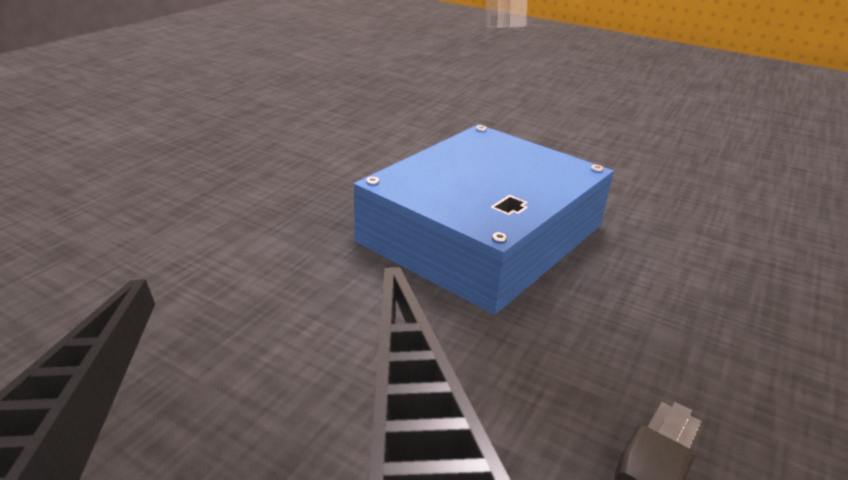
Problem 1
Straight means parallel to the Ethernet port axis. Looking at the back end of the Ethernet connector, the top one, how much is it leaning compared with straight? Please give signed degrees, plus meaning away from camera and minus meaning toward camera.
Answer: +9.9°

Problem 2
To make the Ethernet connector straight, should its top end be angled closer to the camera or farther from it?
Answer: It should be angled closer to the camera.

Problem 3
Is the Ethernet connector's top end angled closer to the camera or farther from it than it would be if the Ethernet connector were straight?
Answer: It's angled farther from the camera.

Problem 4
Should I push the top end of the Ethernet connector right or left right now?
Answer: Right

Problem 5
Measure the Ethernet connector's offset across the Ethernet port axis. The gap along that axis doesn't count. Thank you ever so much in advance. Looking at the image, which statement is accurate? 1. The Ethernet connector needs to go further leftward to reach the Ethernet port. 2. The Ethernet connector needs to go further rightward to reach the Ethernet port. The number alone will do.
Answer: 2

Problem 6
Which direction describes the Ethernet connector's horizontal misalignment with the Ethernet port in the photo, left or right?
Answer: Left

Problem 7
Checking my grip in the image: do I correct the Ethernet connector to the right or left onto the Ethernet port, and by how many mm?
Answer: Right, 9.0 mm
